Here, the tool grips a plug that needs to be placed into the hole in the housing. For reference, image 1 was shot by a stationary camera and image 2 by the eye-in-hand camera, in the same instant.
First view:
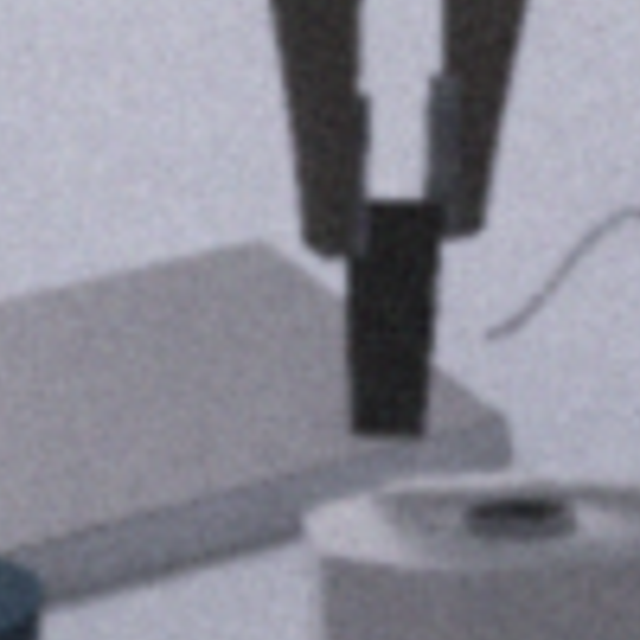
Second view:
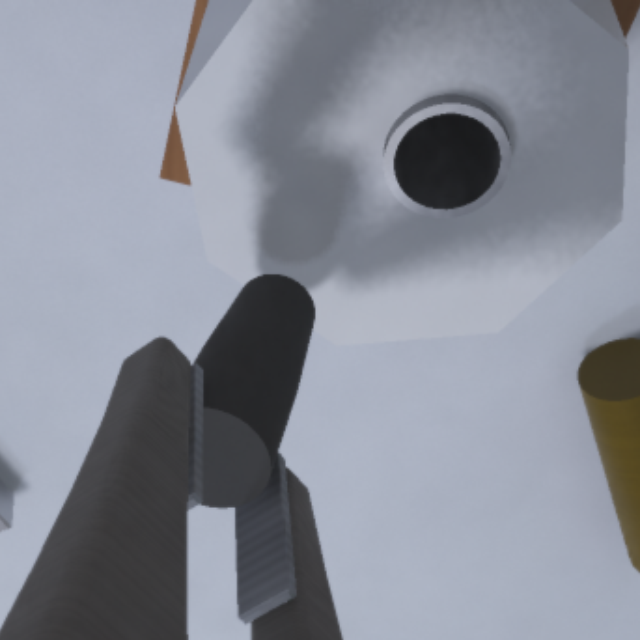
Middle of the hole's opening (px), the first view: (519, 510)
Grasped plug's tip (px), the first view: (386, 435)
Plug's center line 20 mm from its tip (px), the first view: (391, 323)
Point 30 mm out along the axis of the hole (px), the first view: (514, 341)
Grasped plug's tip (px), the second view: (276, 309)
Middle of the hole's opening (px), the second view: (446, 162)
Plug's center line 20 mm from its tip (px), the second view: (247, 374)
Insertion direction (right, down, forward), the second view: [0.12, -0.65, 0.75]
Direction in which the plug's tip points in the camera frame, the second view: [0.26, -0.58, 0.78]
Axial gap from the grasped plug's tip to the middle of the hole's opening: 8.2 mm
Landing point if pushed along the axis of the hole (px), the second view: (279, 282)
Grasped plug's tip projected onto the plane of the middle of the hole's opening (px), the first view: (388, 479)
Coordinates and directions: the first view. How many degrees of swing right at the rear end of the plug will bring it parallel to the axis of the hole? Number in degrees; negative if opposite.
-4
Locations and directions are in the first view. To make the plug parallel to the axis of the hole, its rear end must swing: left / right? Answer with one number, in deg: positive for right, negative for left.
-4
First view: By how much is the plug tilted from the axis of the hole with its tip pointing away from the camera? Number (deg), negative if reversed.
-8
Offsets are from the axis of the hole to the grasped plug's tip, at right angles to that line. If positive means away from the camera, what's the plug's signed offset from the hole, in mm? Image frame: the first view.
+26.1 mm
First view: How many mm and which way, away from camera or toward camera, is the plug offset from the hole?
26.1 mm away from the camera.
